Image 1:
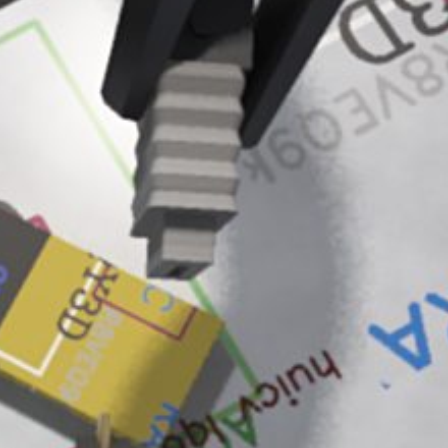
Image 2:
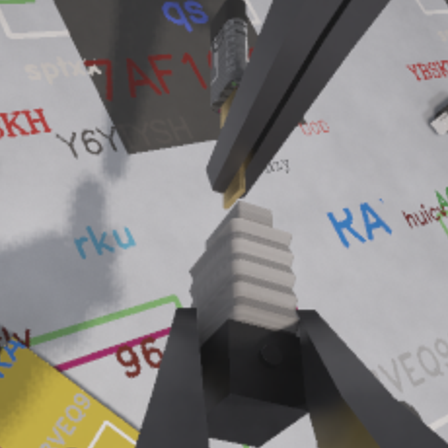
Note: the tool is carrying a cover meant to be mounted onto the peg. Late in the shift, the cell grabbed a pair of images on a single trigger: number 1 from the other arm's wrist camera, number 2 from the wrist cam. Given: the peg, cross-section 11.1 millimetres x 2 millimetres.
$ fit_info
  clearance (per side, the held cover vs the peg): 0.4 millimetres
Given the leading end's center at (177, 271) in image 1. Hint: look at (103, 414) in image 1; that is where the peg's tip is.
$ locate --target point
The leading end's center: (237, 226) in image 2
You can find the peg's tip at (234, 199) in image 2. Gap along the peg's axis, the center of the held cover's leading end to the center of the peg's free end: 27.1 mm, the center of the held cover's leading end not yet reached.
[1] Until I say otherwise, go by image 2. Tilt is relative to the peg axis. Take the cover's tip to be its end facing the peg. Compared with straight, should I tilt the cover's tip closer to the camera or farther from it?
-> Closer to the camera.

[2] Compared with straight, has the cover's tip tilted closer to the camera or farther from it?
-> Farther from the camera.

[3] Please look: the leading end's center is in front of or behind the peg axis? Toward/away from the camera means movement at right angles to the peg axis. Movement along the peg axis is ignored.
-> In front

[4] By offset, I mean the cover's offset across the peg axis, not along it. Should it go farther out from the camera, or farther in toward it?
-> Farther out from the camera, 23 mm.

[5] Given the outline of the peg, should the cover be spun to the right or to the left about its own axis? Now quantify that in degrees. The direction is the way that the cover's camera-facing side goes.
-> Right, 2 degrees

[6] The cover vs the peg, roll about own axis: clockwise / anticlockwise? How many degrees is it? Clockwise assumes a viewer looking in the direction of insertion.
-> Anticlockwise, 2 degrees

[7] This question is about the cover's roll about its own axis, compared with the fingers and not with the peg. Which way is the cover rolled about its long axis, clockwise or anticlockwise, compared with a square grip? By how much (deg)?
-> Clockwise, 24 degrees

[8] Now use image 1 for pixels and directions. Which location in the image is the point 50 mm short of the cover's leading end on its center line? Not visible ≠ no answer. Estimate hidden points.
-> (190, 20)

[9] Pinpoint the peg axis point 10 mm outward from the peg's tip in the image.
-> (105, 368)

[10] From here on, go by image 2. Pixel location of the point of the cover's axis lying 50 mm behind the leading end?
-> (244, 406)

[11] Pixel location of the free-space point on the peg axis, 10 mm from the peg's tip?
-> (235, 226)

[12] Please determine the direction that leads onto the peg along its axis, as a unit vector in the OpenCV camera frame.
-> [0.03, -0.85, 0.53]

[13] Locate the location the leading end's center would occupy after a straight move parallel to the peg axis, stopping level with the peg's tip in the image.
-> (234, 145)

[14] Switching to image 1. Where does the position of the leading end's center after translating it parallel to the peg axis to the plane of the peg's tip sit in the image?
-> (174, 411)

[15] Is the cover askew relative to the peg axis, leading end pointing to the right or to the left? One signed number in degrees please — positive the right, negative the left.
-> -2

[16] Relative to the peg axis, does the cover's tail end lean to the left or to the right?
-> Right
